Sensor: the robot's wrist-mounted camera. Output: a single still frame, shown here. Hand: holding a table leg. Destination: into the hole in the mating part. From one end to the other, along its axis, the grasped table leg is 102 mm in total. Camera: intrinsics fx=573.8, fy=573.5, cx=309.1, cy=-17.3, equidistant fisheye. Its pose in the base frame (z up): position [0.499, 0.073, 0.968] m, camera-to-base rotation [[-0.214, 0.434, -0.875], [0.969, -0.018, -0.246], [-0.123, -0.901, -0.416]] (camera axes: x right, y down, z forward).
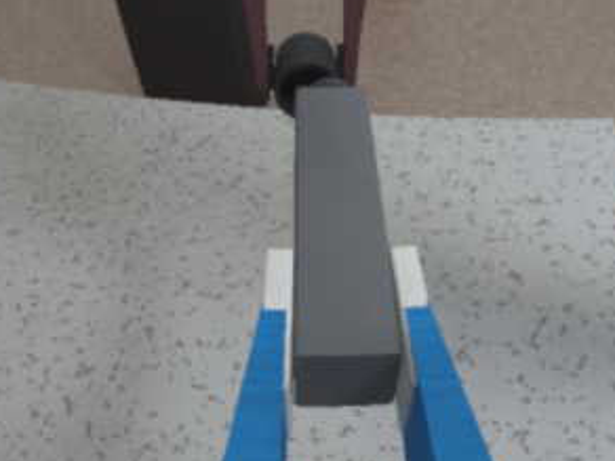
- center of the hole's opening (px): (307, 93)
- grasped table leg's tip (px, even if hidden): (329, 99)
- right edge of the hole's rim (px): (334, 90)
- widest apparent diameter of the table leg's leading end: 46 px
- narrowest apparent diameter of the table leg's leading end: 39 px
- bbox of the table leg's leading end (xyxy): [306, 79, 352, 118]
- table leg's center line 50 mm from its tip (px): (335, 201)
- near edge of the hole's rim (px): (304, 68)
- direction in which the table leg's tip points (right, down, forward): [0.00, -0.31, 0.95]
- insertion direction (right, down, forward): [-0.03, -0.33, 0.94]
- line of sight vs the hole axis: 30 deg
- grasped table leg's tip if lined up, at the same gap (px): (307, 93)
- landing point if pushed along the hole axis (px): (329, 98)
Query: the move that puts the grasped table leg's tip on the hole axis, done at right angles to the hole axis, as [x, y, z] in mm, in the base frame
[1.4, -6.5, 3.1]
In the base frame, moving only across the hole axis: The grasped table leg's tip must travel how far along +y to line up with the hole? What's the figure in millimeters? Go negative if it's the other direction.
-6
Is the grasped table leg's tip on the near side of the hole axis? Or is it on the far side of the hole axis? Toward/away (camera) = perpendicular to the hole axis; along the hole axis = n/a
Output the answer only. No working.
far side
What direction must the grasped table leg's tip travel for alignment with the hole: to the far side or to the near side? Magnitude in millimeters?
near side, 3 mm
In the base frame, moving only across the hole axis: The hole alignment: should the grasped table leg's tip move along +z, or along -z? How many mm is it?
+z, 3 mm
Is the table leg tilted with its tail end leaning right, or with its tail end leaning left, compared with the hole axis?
left
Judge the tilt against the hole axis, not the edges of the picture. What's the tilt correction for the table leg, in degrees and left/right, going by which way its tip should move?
2° left
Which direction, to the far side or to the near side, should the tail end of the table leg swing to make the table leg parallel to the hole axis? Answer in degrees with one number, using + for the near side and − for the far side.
-1
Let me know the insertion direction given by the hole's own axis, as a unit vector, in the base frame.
[-0.96, -0.26, -0.10]
